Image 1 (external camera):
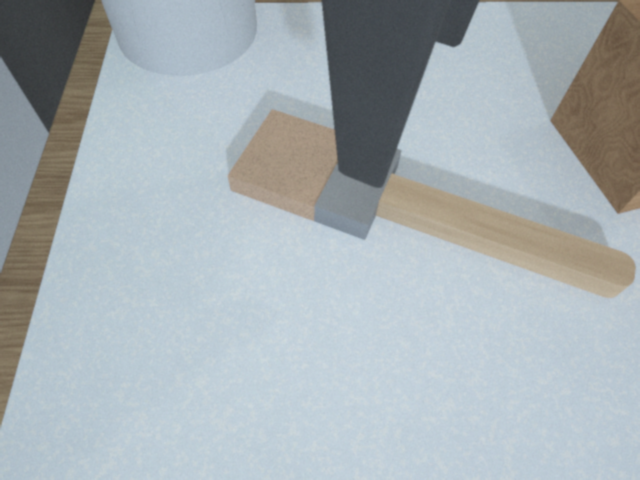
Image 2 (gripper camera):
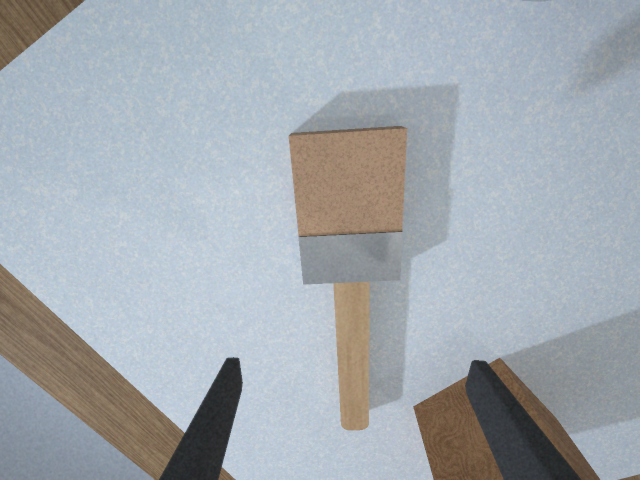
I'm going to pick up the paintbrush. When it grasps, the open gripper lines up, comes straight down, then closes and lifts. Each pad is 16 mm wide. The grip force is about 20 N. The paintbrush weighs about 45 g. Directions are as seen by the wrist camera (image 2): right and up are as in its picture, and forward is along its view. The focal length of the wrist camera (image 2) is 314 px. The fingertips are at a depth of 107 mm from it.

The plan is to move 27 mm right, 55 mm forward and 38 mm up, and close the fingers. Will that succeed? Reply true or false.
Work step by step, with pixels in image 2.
Open fingertips: [319, 253] and [470, 254]
Their height above the table: 2 mm
Way in: a finger hits the paintbrush at [318, 251].
Answer: false

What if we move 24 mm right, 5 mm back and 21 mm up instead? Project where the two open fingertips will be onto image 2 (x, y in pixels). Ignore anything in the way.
[310, 313] and [550, 316]

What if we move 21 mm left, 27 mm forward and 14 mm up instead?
[207, 312] and [387, 314]

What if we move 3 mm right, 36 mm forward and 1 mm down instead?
[267, 340] and [436, 342]

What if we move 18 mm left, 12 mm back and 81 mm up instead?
[172, 119] and [428, 119]

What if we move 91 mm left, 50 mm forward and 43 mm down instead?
[84, 414] and [237, 417]

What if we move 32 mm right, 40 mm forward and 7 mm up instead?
[331, 319] and [496, 321]

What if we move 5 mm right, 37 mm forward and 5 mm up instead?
[272, 327] and [441, 328]
